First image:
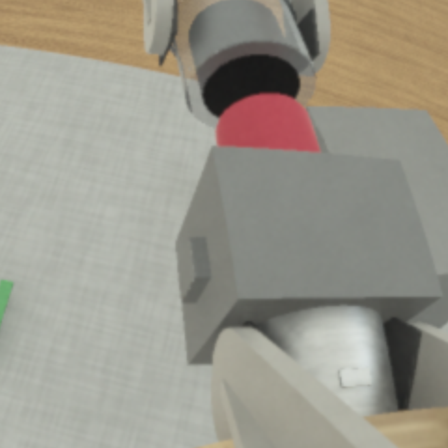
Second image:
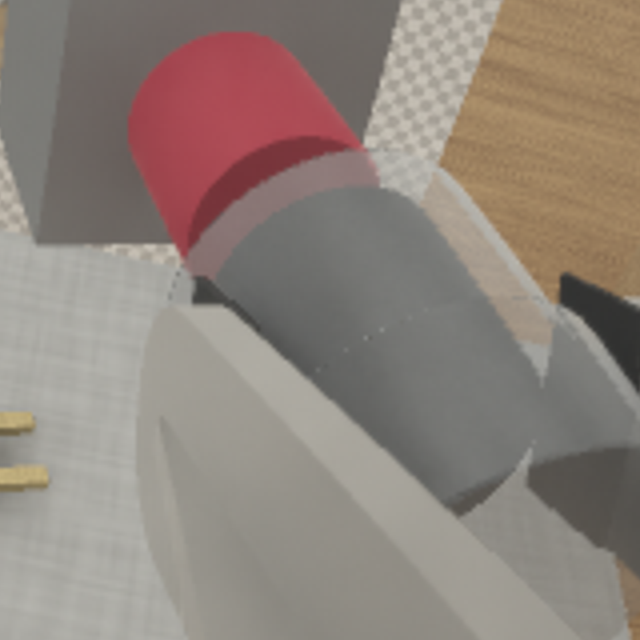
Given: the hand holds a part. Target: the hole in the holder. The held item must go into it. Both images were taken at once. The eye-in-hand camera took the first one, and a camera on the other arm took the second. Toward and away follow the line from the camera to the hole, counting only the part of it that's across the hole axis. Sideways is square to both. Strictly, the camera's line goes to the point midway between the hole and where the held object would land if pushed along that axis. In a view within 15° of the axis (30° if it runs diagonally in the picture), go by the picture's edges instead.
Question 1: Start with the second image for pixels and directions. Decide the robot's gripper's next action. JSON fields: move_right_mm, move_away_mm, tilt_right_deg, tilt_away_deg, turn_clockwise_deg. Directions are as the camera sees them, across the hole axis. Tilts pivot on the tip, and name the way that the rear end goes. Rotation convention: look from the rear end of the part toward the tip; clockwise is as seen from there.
{"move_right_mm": 0.0, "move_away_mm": 0.0, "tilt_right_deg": 0, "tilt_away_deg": 0, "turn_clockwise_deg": 0}
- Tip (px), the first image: (261, 125)
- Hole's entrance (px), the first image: (251, 91)
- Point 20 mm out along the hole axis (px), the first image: (269, 152)
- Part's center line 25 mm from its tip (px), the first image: (284, 212)
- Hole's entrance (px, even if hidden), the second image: (326, 294)
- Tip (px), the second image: (286, 226)
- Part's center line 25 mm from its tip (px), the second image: (214, 108)
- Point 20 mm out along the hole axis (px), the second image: (260, 183)
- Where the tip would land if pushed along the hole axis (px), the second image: (326, 294)
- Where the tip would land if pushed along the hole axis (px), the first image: (251, 91)
